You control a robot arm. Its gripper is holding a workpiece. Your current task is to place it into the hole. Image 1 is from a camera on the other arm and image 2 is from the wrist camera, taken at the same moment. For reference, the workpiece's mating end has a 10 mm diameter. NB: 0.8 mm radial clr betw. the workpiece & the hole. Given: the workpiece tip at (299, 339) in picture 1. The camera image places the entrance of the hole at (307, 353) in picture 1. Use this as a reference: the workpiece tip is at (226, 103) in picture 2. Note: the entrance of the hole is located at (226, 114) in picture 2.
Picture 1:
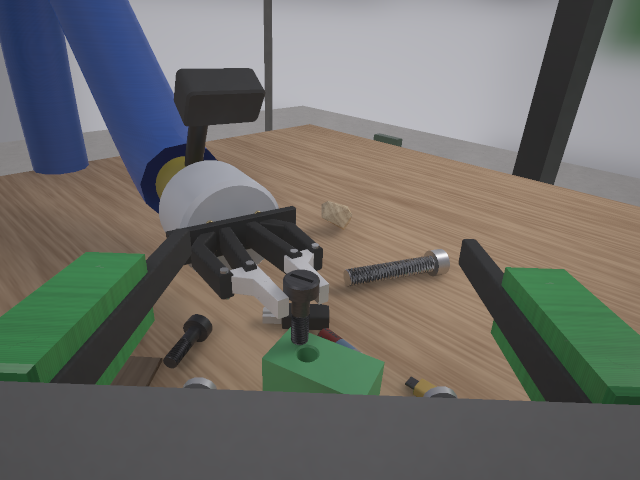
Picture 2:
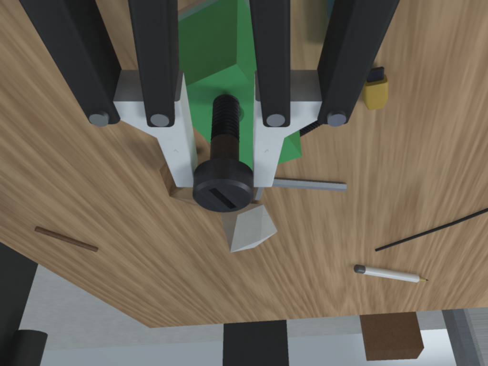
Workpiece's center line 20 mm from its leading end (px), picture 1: (300, 310)
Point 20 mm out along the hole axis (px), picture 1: (308, 324)
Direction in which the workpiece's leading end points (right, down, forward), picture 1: [-0.05, 0.89, 0.45]
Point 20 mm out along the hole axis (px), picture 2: (225, 155)
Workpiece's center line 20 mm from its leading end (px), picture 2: (224, 146)
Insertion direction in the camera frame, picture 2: [0.00, -0.83, 0.55]
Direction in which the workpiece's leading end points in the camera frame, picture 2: [0.00, -0.83, 0.55]
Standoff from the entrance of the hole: 0.0030 m
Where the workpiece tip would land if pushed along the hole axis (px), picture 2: (226, 97)
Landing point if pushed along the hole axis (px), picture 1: (299, 343)
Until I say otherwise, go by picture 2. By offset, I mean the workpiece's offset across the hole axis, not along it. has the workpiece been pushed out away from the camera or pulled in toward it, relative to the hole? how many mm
pulled in toward the camera, 8.7 mm
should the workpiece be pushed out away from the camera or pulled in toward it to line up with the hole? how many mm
pushed out away from the camera, 8.7 mm
